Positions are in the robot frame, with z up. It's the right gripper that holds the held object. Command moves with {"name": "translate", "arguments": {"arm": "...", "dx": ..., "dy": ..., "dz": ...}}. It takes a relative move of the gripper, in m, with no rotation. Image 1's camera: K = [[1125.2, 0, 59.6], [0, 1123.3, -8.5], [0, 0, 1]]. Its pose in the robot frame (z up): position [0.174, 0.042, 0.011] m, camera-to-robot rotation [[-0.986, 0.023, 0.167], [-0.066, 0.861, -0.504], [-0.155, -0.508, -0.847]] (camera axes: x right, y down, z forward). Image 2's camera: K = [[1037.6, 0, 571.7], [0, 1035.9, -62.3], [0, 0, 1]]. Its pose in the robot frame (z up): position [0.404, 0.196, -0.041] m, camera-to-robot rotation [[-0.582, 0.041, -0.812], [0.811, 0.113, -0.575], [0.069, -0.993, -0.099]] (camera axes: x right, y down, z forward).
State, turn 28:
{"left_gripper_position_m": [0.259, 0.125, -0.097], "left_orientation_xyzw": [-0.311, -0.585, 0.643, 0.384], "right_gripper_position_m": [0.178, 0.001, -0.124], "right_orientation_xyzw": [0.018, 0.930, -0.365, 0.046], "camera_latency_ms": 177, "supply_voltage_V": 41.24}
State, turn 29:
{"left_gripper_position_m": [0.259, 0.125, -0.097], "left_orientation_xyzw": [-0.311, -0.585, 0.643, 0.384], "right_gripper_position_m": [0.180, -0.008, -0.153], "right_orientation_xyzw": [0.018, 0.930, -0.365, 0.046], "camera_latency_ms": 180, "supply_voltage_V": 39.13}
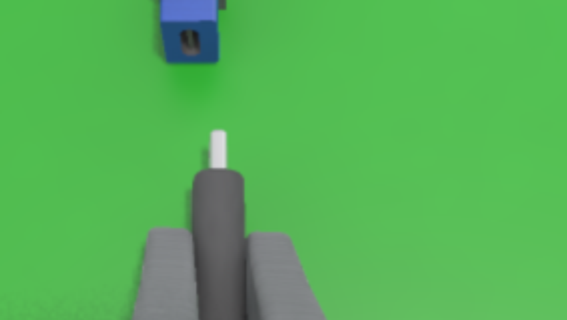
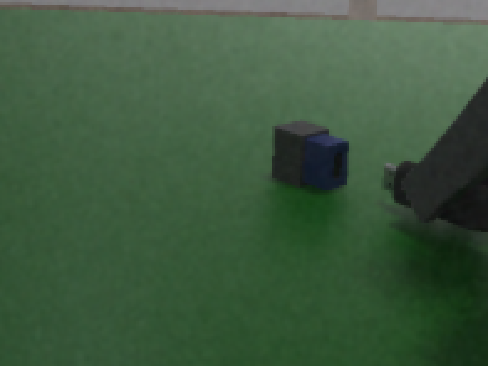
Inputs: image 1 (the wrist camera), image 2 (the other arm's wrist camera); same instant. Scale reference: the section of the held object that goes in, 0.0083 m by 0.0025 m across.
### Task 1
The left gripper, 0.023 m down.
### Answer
{"name": "translate", "arguments": {"arm": "left", "dx": 0.000, "dy": 0.000, "dz": -0.023}}
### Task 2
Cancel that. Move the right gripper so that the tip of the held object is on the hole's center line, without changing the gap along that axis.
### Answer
{"name": "translate", "arguments": {"arm": "right", "dx": 0.004, "dy": 0.000, "dz": 0.000}}
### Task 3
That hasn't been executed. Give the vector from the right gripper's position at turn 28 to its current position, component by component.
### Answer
[0.002, -0.009, -0.029]
